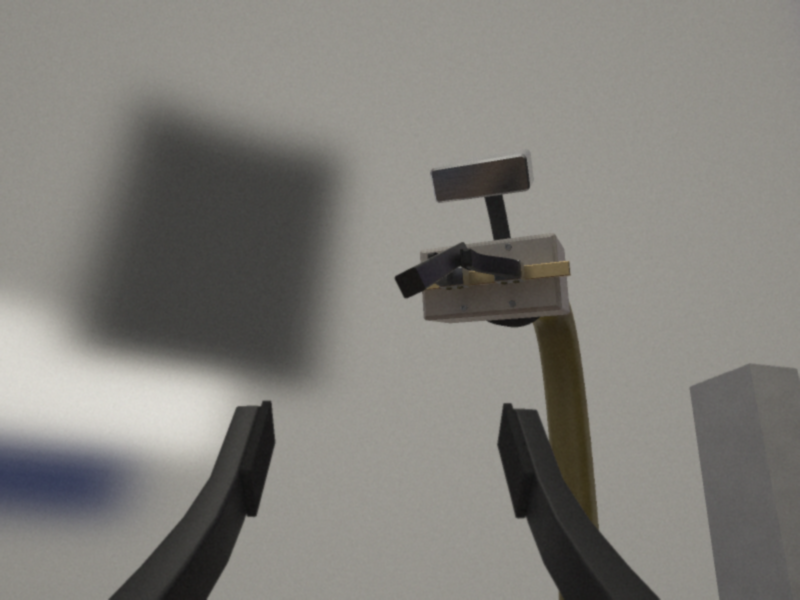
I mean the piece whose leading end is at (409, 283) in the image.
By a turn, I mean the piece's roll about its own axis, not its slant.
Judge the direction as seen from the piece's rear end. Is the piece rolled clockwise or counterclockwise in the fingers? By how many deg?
Clockwise, 18 degrees
